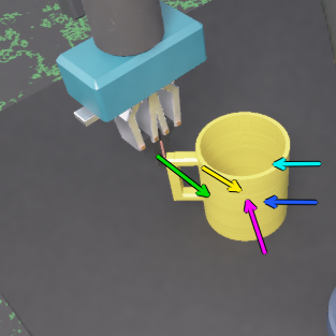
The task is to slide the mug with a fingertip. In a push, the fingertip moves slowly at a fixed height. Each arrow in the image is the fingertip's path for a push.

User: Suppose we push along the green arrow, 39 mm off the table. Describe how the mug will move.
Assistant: It slides, and turns counterclockwise by about 35° (seen from above).
